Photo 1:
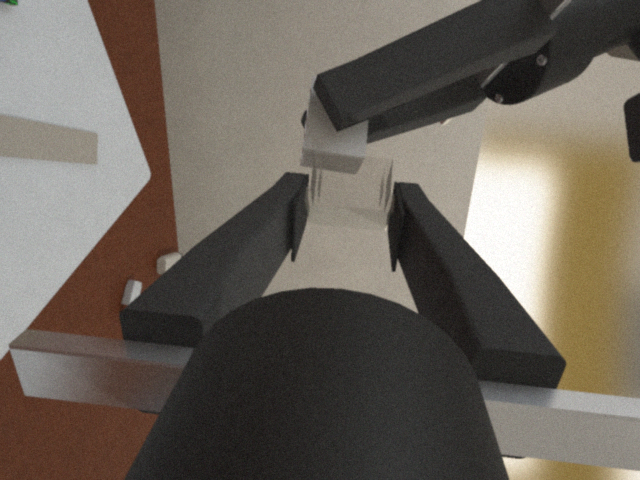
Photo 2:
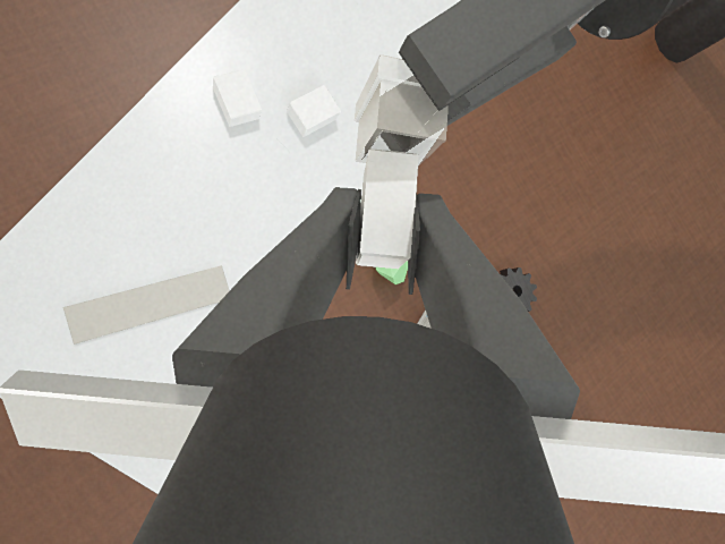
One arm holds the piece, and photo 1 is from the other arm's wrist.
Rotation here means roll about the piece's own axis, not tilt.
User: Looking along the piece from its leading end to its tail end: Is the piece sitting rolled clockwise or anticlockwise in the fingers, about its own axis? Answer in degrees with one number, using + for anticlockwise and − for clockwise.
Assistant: 5.5
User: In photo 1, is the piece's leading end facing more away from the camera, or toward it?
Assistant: Toward
